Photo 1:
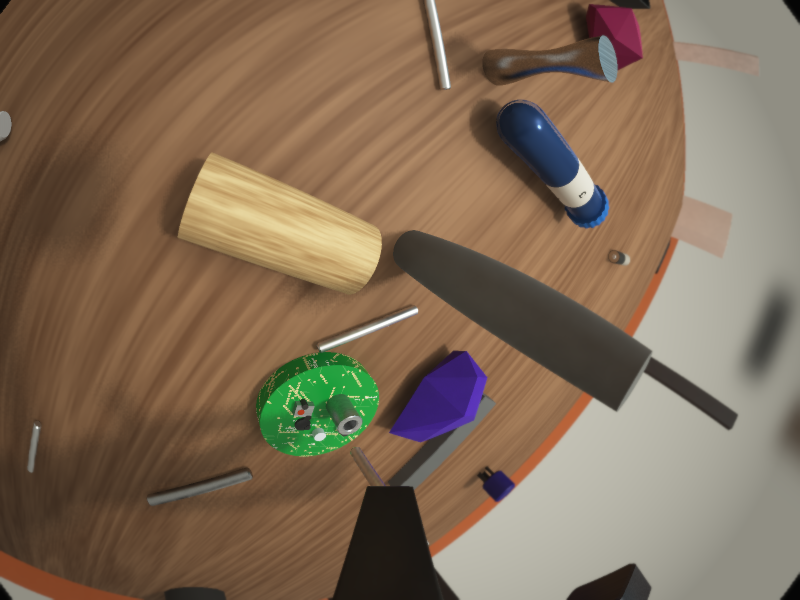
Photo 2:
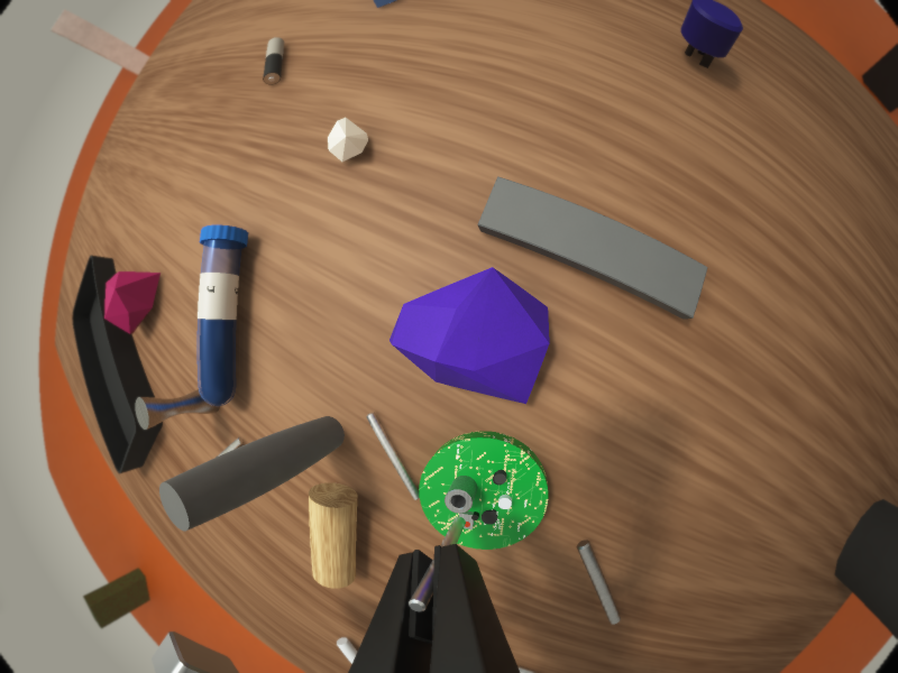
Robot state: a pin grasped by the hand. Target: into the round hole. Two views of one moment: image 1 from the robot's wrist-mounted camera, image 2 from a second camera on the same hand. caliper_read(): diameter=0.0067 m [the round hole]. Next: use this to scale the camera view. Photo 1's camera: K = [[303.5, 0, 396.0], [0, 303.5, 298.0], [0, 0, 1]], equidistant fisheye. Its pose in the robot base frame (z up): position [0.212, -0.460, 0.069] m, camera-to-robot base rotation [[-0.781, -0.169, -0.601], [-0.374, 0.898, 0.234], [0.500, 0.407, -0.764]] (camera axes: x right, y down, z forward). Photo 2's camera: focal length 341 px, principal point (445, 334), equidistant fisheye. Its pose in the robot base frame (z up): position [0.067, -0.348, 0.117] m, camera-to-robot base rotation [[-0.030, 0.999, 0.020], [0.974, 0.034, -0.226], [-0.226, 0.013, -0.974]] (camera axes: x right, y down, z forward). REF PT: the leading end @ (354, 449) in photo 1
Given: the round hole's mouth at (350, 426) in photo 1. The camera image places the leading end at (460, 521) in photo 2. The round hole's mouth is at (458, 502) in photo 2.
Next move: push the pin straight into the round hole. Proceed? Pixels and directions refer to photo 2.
Not yet. Tilt the pin's back end 2 degrees right, pivoting on its leading end. Move the pin 3.7 mm left and 1.5 mm towards the camera. Then guide it straight in.
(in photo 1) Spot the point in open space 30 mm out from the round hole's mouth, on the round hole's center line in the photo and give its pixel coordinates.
(382, 476)
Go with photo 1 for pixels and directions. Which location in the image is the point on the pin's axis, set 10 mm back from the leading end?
(365, 466)
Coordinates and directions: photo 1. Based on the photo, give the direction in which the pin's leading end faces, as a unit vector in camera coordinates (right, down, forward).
[-0.52, -0.37, 0.77]
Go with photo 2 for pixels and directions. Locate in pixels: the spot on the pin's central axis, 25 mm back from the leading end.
(443, 555)
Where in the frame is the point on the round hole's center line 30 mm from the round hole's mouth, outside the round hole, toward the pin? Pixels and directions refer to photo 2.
(441, 539)
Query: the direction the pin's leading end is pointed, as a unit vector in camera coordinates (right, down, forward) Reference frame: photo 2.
[0.27, -0.01, 0.96]
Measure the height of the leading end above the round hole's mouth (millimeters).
11.6
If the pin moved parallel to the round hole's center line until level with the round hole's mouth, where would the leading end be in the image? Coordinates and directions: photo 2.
(465, 507)
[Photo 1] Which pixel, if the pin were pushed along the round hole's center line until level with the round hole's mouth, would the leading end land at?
(343, 431)
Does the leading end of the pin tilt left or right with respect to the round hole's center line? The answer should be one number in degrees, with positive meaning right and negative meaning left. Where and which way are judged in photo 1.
-2
